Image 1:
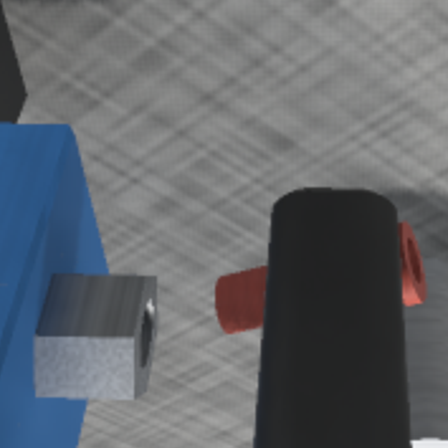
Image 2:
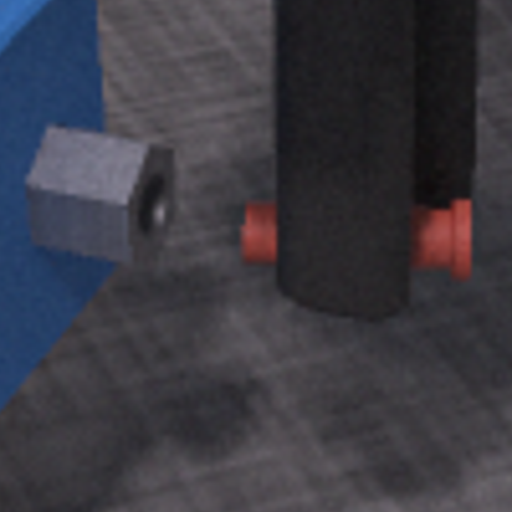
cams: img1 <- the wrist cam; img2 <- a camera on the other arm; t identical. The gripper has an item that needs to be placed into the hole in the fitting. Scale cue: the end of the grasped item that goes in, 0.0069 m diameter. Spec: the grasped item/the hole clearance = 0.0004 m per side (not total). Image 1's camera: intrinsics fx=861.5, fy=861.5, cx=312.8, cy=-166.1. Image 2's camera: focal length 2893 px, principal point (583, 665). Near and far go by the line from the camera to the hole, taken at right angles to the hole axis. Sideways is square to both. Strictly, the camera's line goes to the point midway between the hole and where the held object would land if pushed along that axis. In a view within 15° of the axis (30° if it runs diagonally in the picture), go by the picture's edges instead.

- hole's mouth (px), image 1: (146, 334)
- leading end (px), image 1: (225, 304)
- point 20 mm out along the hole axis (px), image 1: (300, 338)
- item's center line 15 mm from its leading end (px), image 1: (333, 279)
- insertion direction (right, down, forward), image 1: [-1.00, -0.01, 0.03]
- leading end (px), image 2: (244, 232)
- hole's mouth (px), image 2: (152, 205)
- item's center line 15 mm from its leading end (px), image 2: (375, 237)
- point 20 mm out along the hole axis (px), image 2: (316, 239)
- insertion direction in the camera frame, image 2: [-0.95, -0.22, 0.20]
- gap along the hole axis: 10 mm
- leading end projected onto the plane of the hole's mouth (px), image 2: (162, 215)
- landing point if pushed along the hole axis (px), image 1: (148, 302)
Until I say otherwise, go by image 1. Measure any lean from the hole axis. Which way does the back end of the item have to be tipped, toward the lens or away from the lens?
Away from the lens
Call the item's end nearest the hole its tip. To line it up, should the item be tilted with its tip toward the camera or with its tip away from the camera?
Tilt it 18° with its tip toward the camera.
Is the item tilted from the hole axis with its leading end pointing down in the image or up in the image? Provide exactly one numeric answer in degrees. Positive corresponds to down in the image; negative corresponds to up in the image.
+12
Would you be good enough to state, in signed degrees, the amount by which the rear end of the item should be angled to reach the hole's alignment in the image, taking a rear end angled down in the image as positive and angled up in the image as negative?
+12°
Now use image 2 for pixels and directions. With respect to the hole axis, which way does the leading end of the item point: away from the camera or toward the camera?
toward
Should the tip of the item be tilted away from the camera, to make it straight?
Yes
